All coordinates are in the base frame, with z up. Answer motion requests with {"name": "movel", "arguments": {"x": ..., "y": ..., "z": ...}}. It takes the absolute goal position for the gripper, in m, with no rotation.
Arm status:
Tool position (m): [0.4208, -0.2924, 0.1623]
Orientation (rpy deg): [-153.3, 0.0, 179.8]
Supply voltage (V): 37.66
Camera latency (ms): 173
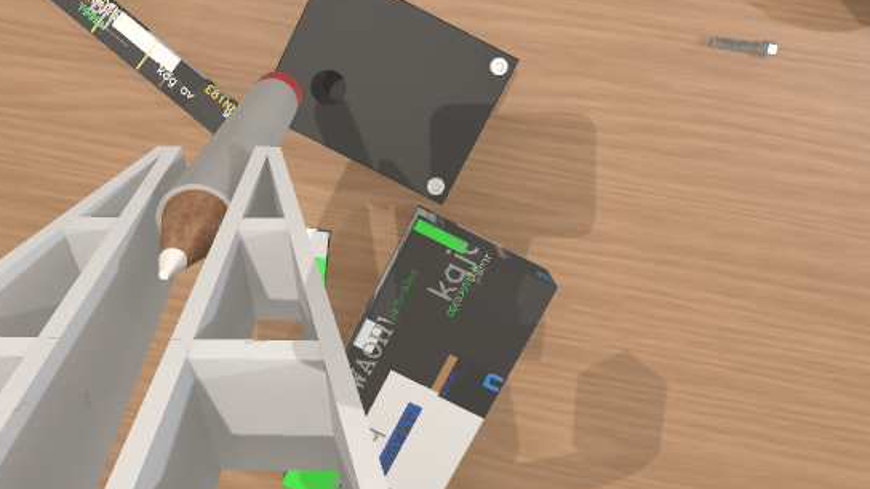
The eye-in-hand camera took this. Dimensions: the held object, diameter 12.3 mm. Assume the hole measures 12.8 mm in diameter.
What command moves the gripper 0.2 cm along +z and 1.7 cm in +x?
{"name": "movel", "arguments": {"x": 0.4378, "y": -0.2924, "z": 0.1643}}
